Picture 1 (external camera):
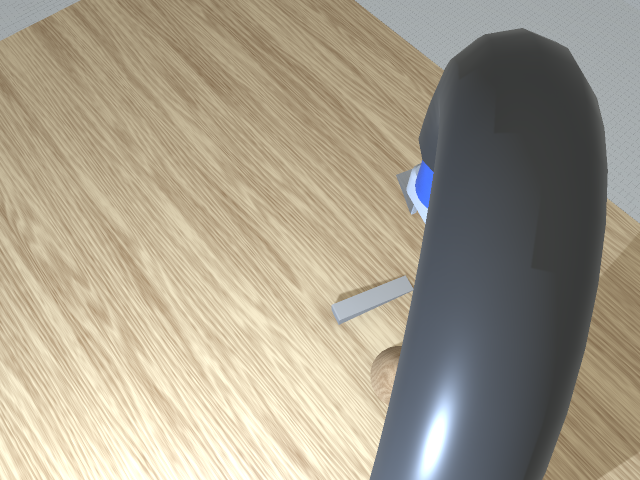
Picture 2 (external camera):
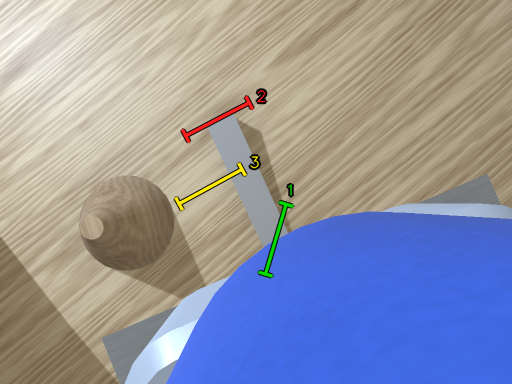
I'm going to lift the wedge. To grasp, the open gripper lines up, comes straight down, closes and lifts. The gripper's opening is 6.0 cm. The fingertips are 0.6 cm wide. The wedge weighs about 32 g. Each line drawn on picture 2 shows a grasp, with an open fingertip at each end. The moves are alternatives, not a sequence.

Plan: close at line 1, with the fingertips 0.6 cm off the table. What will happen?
A finger catches its edge, and pushes it aside.

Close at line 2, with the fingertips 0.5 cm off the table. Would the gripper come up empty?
No.

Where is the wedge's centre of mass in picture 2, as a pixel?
[242, 168]
